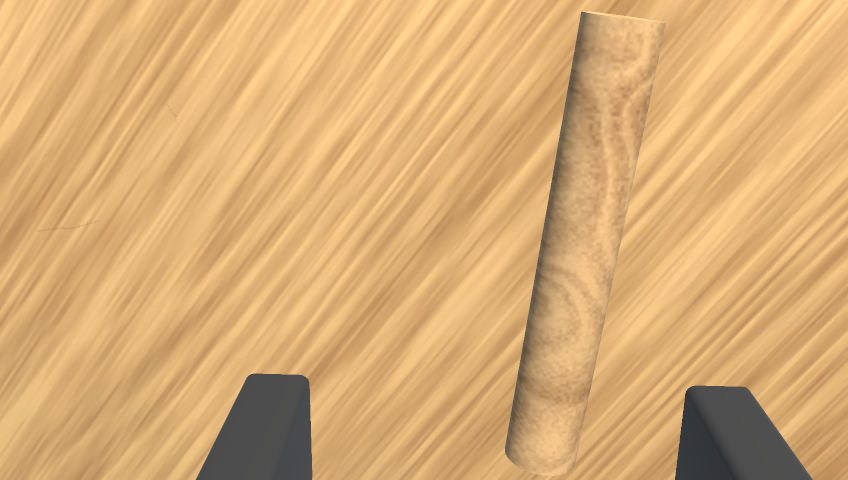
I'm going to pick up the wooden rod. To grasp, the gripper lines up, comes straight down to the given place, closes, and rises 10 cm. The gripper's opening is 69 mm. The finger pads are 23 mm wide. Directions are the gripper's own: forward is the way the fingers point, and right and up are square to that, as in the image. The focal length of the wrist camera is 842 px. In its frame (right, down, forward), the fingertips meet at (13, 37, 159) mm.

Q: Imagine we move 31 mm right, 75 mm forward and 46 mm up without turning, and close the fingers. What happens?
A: The fingers miss it, and close on air.

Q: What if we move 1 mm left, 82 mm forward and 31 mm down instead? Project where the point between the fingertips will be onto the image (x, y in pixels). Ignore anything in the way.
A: (473, 380)

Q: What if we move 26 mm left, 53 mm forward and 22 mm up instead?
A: (380, 234)

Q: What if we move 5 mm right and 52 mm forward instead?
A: (503, 323)
